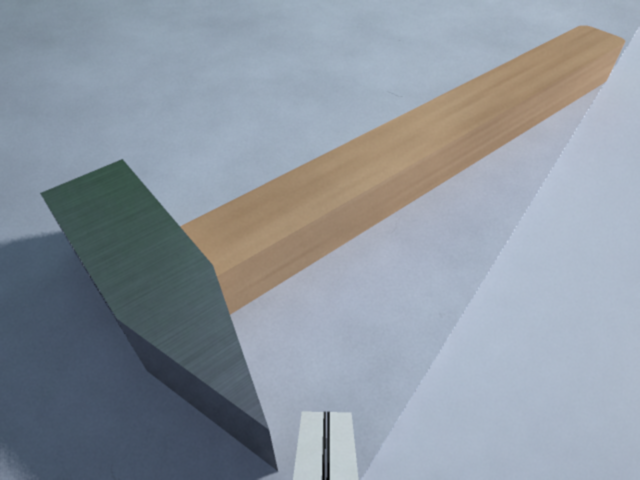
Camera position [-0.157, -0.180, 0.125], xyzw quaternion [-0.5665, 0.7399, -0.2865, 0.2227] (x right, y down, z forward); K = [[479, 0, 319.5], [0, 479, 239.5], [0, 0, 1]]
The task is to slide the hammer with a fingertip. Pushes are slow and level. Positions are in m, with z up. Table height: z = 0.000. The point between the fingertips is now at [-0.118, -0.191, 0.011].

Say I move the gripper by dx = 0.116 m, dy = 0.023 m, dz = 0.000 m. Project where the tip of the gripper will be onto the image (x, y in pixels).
[188, 159]

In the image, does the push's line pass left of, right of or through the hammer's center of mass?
Right of it

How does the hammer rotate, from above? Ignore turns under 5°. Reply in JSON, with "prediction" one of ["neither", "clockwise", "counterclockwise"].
{"prediction": "counterclockwise"}
